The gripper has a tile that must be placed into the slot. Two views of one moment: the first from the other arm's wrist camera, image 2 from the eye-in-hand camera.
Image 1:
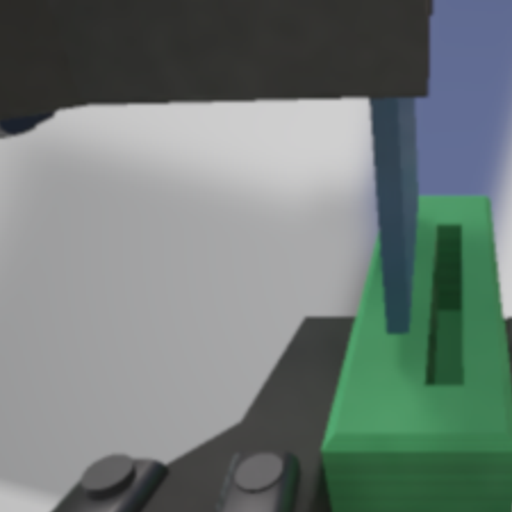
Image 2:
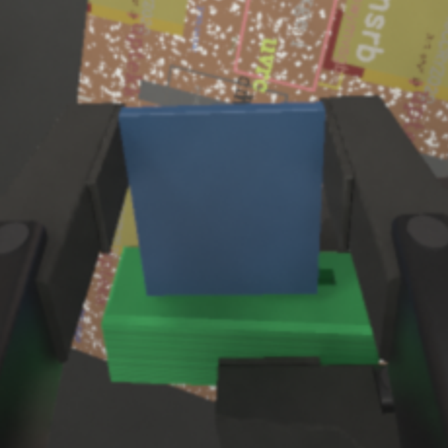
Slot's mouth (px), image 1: [447, 287]
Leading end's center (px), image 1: [405, 256]
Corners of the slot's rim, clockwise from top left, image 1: [436, 223], [462, 223], [463, 385], [424, 385]
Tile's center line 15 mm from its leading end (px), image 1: [400, 155]
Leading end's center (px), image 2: [231, 289]
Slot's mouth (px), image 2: [250, 274]
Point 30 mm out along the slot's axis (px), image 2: [250, 166]
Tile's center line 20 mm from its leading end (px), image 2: [227, 217]
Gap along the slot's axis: 0.0025 m
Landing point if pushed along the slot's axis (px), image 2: [231, 298]
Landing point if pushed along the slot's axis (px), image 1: [406, 271]
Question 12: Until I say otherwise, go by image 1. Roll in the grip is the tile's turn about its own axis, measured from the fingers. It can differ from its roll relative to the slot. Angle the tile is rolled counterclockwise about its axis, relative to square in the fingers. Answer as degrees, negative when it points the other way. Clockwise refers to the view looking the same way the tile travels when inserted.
0
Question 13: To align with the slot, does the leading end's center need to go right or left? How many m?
0.0056 m right
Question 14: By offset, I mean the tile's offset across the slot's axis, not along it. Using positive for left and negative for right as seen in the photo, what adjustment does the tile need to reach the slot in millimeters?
-5.6 mm
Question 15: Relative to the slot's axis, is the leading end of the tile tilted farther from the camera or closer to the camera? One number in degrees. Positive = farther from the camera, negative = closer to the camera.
-1
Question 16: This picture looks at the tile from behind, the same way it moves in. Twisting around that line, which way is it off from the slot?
Counterclockwise.
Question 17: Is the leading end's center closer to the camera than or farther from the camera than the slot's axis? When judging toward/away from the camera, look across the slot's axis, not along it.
Farther
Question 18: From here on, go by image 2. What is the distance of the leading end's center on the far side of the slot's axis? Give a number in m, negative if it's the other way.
-0.0058
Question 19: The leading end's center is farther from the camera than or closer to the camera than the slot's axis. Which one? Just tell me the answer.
Closer
